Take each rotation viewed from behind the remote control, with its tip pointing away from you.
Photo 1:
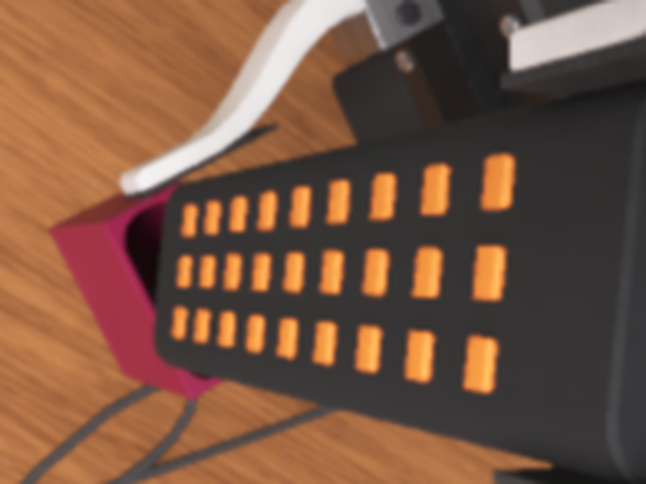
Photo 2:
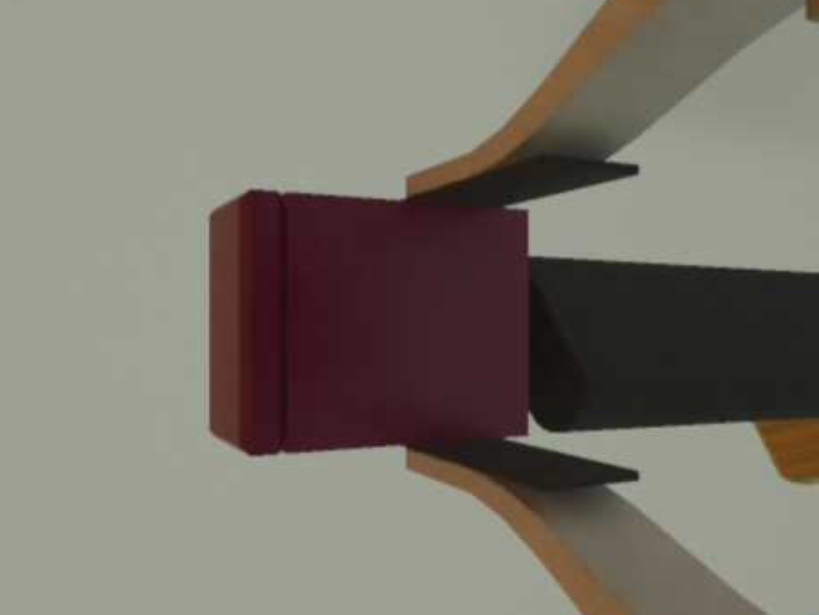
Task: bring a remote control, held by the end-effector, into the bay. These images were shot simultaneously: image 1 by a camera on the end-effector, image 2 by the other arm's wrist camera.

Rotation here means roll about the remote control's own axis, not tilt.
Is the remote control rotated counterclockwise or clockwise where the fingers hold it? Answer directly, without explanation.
clockwise
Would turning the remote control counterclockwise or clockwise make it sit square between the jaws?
counterclockwise
